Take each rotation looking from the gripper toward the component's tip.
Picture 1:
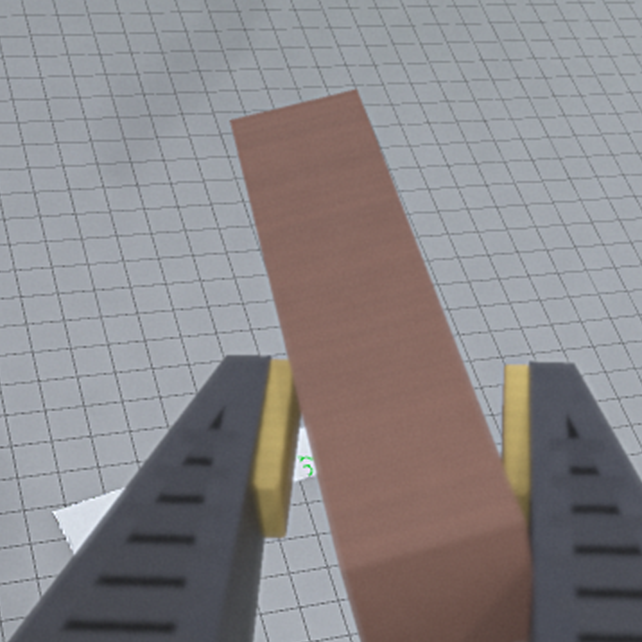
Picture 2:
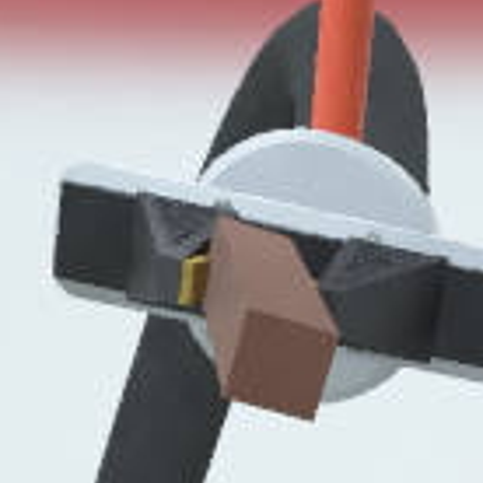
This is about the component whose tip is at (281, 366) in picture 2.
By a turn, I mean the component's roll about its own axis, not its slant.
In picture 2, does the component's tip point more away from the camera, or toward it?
toward
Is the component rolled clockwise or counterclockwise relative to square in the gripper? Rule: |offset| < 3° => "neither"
counterclockwise
